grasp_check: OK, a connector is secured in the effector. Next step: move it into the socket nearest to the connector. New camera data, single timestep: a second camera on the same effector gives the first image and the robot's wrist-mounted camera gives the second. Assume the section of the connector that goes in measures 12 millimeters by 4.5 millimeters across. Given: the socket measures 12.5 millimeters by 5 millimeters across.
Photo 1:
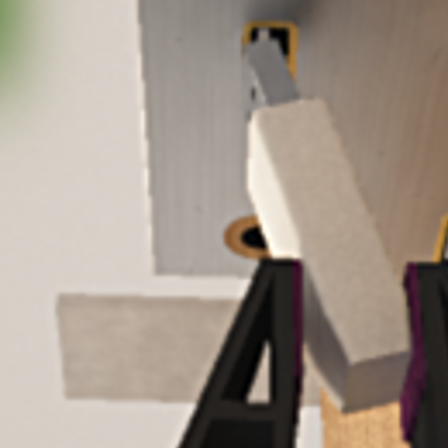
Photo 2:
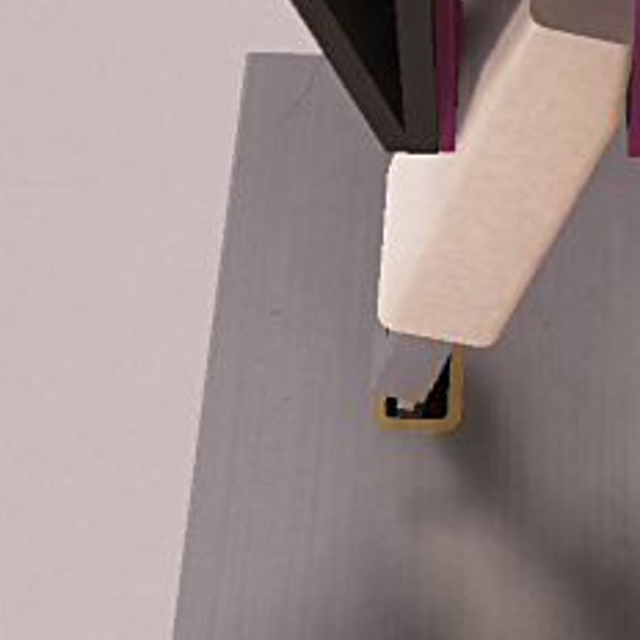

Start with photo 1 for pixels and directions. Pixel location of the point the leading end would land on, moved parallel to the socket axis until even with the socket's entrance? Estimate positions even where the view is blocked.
[257, 61]

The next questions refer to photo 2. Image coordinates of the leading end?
[401, 335]

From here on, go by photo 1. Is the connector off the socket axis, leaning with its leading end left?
yes

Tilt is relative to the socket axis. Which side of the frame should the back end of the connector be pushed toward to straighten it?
Left

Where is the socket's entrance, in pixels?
[268, 63]

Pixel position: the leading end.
[257, 72]

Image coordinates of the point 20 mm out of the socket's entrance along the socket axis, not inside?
[267, 179]

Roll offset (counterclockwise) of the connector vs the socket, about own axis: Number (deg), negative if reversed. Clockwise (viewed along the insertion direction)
0

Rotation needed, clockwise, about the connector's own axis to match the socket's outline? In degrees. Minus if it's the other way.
0

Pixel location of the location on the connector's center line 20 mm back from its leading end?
[303, 192]

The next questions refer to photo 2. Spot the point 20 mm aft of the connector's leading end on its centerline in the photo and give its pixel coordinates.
[469, 197]

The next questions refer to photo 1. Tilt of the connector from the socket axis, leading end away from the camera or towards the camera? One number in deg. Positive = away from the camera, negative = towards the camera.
-3

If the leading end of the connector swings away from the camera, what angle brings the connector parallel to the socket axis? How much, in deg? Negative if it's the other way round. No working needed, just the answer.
+3

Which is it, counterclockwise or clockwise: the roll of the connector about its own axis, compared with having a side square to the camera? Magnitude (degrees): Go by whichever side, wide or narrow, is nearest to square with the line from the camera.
16° clockwise

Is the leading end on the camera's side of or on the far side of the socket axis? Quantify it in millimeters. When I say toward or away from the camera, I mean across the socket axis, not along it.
0.3 mm to the camera's side

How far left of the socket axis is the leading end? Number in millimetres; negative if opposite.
+1.4

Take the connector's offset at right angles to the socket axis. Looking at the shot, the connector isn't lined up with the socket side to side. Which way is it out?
Left

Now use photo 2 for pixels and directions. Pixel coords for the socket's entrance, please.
[419, 353]

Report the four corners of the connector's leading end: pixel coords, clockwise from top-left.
[378, 267], [432, 278], [424, 404], [369, 394]

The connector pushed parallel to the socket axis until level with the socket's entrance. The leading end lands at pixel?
[402, 350]

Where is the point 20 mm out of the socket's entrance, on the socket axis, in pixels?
[411, 201]
